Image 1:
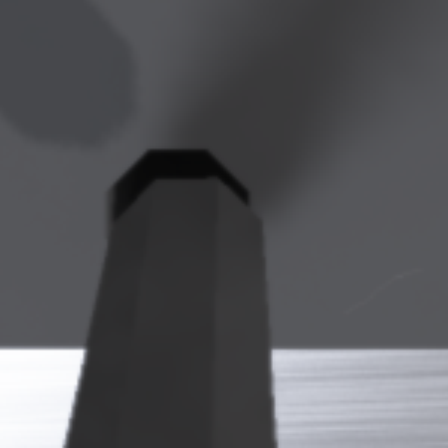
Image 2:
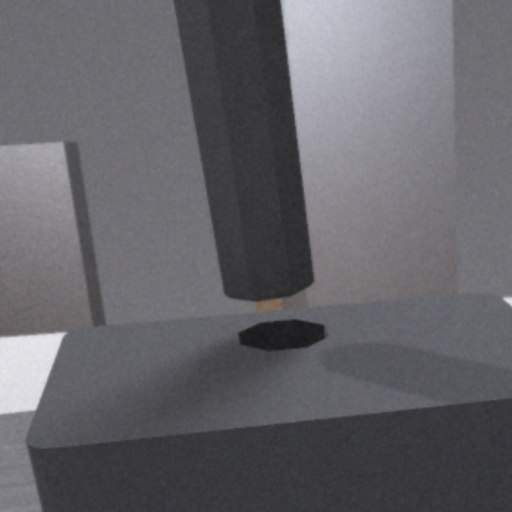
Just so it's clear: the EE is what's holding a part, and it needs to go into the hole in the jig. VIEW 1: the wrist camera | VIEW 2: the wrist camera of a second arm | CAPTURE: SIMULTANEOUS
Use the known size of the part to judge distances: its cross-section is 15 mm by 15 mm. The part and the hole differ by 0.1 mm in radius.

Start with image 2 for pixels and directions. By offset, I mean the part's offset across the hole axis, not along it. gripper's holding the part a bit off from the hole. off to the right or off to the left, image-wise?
to the left
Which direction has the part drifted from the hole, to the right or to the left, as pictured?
It has drifted to the left.
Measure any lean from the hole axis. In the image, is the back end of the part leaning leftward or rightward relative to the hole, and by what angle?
Leftward, 4°
